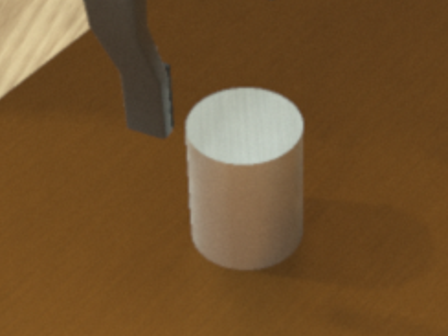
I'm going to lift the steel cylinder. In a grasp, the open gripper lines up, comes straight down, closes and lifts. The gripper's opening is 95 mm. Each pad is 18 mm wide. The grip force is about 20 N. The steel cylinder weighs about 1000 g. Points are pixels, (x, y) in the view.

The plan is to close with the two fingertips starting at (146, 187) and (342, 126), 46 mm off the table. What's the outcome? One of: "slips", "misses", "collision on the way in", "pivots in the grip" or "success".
success
